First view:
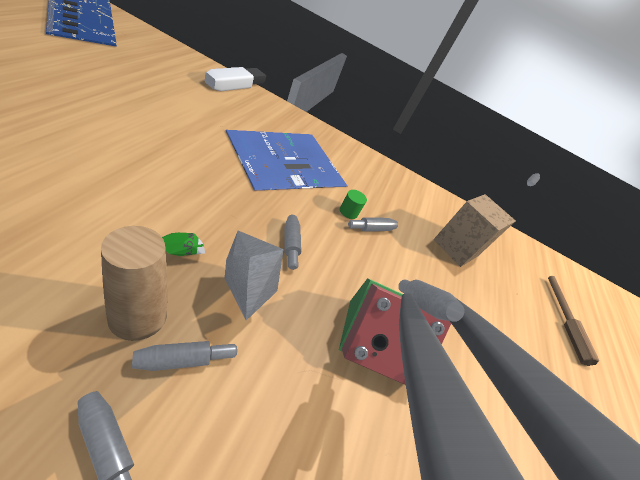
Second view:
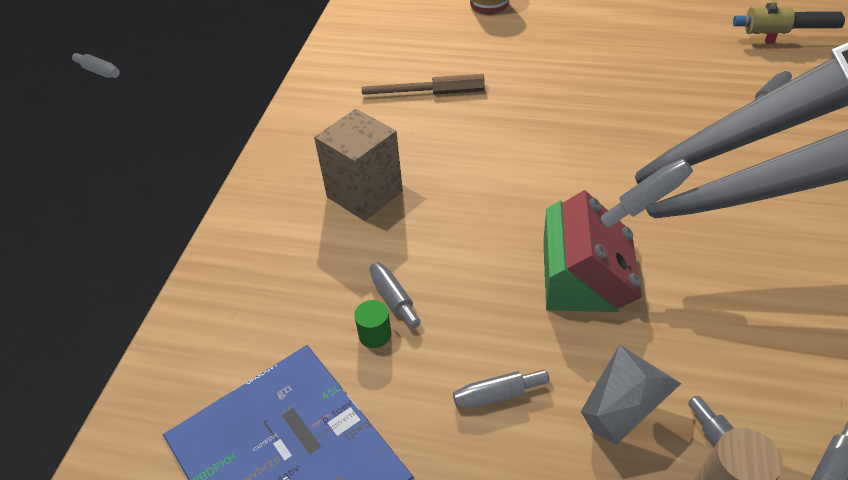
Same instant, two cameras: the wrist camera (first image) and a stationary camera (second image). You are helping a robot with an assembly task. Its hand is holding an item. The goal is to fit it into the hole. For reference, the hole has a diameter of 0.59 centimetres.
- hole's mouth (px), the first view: (379, 342)
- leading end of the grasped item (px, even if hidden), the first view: (403, 285)
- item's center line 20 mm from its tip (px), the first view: (427, 297)
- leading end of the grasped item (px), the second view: (603, 222)
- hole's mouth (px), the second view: (621, 261)
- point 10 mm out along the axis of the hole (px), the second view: (641, 250)
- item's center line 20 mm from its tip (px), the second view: (646, 193)
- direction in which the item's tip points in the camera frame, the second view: [-0.69, 0.54, 0.48]
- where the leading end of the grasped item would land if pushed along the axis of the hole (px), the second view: (581, 234)
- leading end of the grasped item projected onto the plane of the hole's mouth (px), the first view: (396, 281)
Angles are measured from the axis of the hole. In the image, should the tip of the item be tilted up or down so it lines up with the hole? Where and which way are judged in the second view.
up
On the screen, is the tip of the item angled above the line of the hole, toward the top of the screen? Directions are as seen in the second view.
No
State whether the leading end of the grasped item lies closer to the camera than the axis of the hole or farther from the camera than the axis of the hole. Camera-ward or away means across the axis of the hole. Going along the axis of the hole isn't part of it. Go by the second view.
closer
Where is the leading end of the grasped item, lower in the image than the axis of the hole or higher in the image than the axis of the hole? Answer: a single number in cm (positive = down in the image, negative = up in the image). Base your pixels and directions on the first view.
-2.72
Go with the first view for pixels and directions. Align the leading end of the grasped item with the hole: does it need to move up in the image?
no
